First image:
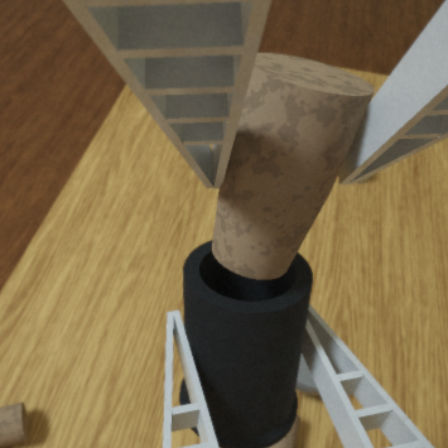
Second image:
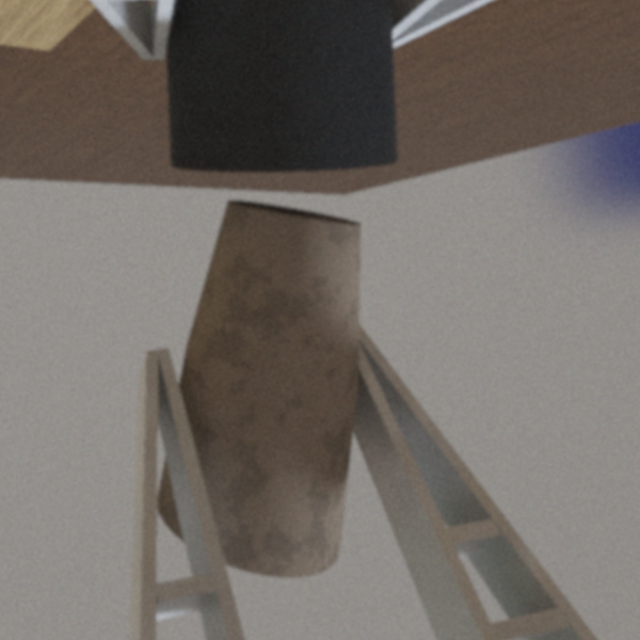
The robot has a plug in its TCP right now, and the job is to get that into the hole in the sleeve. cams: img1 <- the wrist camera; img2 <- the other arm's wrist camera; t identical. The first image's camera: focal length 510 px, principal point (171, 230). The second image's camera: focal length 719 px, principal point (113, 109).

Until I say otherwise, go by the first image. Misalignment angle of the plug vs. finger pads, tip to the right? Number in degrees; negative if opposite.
-12
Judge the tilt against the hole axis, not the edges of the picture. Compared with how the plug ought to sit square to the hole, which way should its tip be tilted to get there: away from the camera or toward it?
Away from the camera
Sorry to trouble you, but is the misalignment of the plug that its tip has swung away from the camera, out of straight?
No
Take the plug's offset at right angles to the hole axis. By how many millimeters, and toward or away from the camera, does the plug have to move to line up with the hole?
3 mm away from the camera.
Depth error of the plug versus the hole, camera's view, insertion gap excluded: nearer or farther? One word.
nearer
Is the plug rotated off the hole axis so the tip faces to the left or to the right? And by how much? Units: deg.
left, 11 degrees
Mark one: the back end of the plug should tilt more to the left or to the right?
left
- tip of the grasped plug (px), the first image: (249, 255)
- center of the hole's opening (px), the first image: (247, 270)
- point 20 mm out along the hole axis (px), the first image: (252, 202)
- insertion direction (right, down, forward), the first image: [0.02, 0.84, 0.53]
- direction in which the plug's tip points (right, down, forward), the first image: [-0.18, 0.83, 0.52]
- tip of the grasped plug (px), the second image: (293, 211)
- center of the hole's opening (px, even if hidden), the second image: (280, 162)
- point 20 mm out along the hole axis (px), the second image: (285, 293)
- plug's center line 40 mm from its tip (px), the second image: (251, 483)
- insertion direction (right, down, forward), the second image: [-0.04, -1.00, 0.00]
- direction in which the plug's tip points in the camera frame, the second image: [0.16, -0.99, 0.04]
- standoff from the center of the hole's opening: 0.007 m
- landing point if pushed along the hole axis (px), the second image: (291, 163)
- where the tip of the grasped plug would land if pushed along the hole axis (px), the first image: (248, 278)
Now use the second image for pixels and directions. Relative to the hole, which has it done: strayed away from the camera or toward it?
toward
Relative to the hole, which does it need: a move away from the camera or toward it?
away
